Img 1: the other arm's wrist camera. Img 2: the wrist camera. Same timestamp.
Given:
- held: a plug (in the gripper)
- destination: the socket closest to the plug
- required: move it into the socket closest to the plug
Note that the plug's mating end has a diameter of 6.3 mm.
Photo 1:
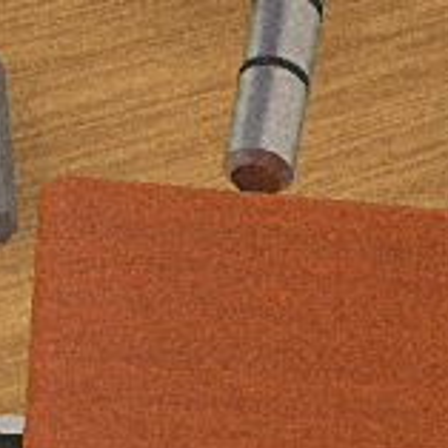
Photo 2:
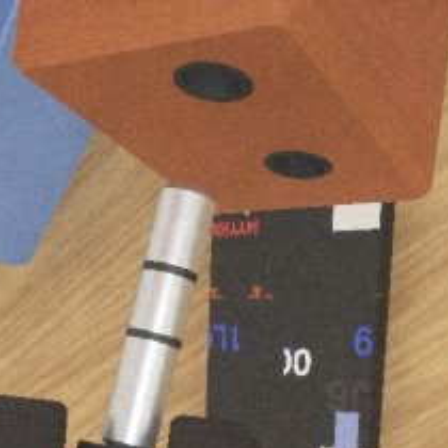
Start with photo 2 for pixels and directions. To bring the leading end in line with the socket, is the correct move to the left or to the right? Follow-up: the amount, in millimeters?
0.9 mm right
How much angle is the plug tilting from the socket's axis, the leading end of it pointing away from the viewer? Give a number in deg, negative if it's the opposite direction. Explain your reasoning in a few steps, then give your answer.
If it were straight, the plug would be seen about 70° from end-on
It's seen about 76° from end-on
Its rear end leans 76 - 70 = 6° away from the viewer, so its leading end points toward the viewer
Final answer: -6
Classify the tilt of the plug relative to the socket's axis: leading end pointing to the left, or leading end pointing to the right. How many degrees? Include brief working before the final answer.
Leading end at (190, 189)
20 mm back along its center line: (147, 365)
If it were straight, that would be at (166, 367)
The difference has a component of 19.5 px to the left
At about 8.94 px/mm, that's 19.5 / 8.94 = 2.2 mm
Its rear end leans asin(2.2 / 20) = 6° that way, so its leading end points to the right
Final answer: 6° right
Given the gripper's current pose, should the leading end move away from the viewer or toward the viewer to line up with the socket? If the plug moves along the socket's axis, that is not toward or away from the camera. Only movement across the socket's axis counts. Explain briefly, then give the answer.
Photo 2: leading end at (190, 189), socket at (213, 82)
Photo 1: leading end at (255, 180), socket at (208, 246)
Let g be the gap along the axis, d the offset away from photo 2's camera, and s the offset to the right in photo 2
s ≈ -0.9 mm
In photo 2 it looks 11.1 mm out along the axis: 0.9 g + 0.43 d = 11.1
In photo 1 it looks 5.6 mm out along the axis: 0.86 g - 0.43 d - 0.25 s = 5.6
Solving: g = 9.4 mm, d = 6.2 mm
Final answer: Toward
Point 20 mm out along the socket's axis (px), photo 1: (215, 28)
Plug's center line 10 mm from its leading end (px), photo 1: (274, 81)
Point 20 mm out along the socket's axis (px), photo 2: (187, 270)
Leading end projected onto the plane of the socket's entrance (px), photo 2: (201, 107)
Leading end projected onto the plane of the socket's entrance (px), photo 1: (253, 280)
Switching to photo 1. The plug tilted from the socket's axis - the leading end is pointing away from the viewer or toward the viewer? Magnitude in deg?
2° toward
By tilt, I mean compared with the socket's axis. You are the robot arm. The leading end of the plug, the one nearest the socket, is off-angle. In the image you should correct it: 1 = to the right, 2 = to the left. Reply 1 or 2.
1
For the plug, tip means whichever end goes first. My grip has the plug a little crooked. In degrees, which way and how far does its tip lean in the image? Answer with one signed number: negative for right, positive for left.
8°
